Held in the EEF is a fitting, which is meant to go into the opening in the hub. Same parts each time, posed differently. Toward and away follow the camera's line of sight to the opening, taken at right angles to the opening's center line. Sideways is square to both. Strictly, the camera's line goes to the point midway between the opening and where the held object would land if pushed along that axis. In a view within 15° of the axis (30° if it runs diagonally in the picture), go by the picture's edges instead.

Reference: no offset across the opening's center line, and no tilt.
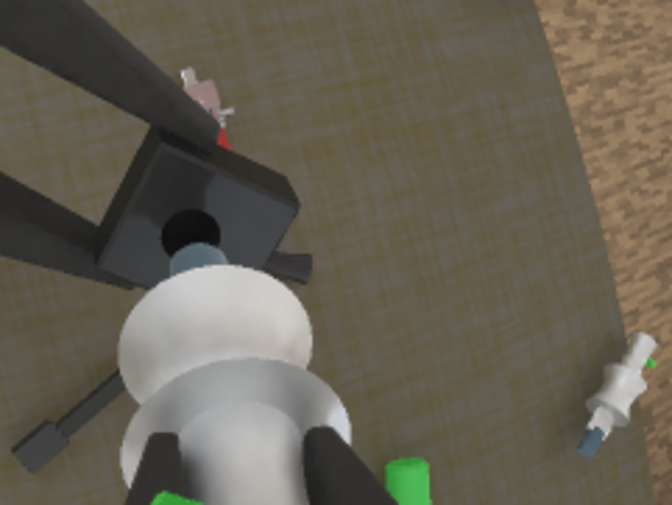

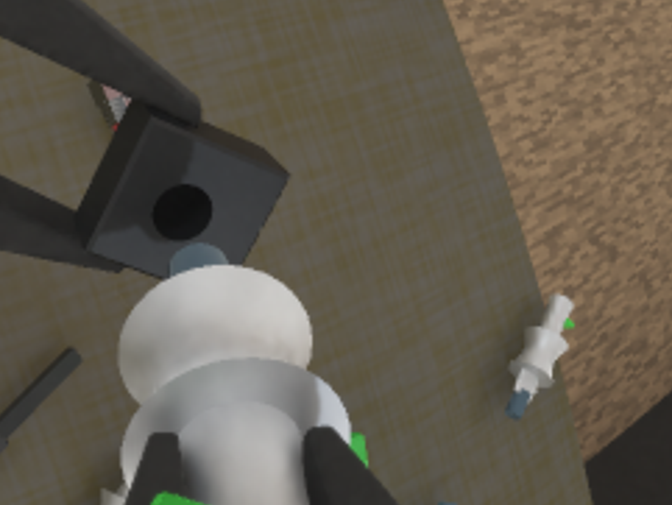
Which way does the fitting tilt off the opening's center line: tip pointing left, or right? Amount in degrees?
Right, 8 degrees

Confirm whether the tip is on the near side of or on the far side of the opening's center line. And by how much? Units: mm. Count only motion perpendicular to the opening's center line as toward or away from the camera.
Far side, 5.3 mm

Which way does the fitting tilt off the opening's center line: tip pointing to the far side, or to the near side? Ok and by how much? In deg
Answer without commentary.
Far side, 4 degrees

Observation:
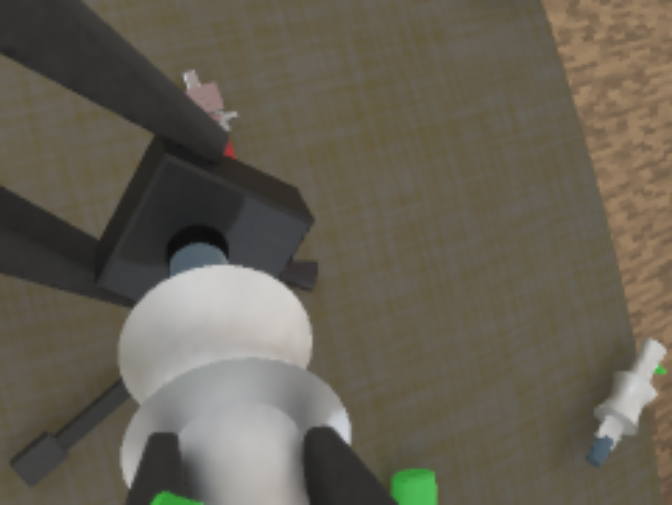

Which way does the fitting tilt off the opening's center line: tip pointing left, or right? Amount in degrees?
0 degrees

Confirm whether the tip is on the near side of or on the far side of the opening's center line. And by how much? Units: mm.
Far side, 1.5 mm

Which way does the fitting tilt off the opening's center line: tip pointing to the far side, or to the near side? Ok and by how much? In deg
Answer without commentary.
0 degrees

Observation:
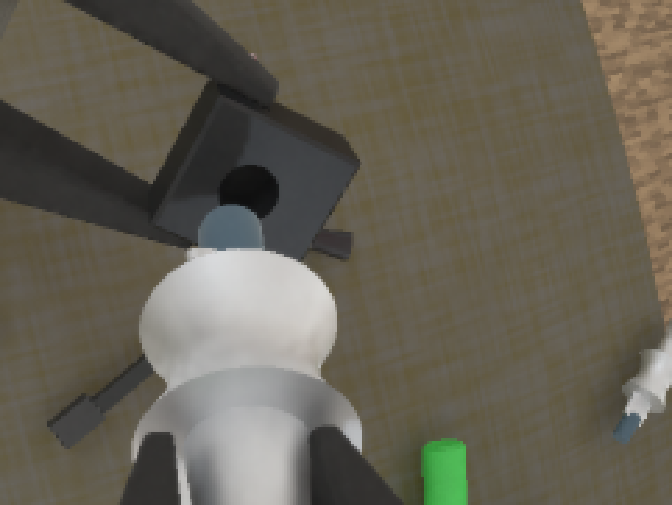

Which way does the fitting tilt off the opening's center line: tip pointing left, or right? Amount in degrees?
Right, 4 degrees

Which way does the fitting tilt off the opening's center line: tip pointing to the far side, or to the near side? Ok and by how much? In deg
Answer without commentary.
Near side, 6 degrees
